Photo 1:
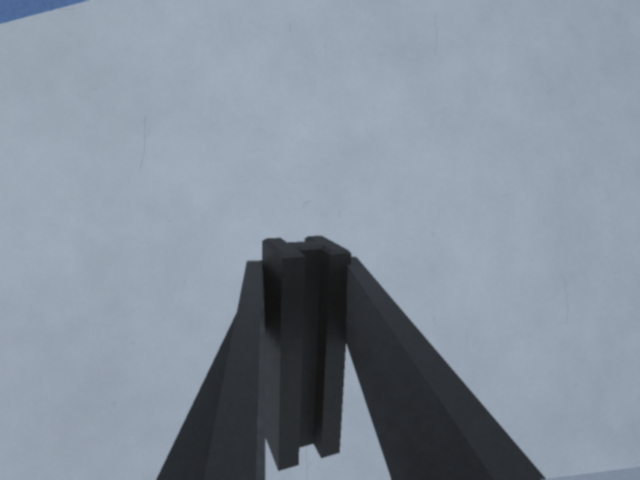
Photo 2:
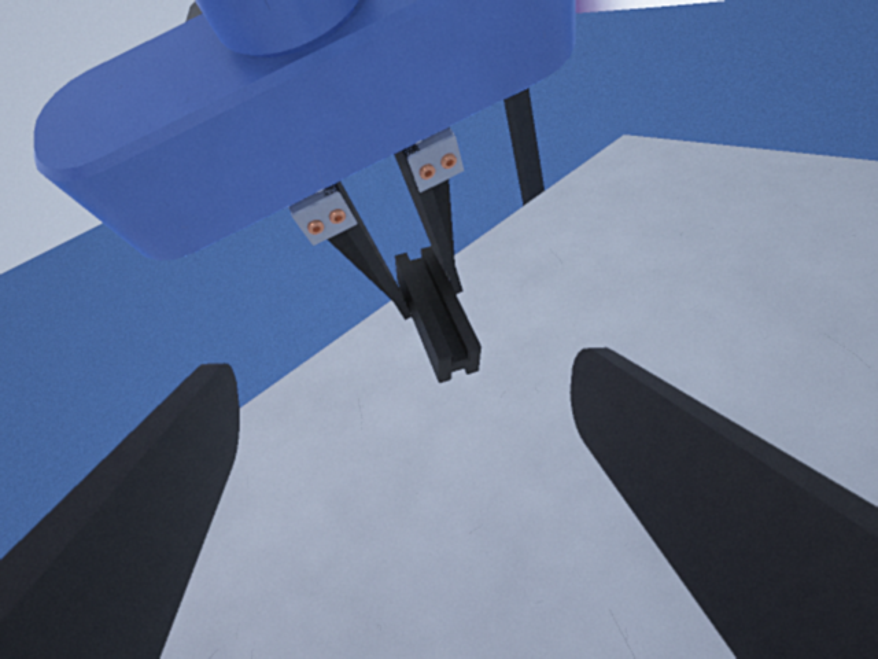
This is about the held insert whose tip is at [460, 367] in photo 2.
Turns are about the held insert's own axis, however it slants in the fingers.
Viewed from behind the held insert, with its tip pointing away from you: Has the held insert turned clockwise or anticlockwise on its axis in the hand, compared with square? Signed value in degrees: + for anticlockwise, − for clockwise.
15

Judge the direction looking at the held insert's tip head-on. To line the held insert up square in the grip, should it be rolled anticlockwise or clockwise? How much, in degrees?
Anticlockwise, 15°
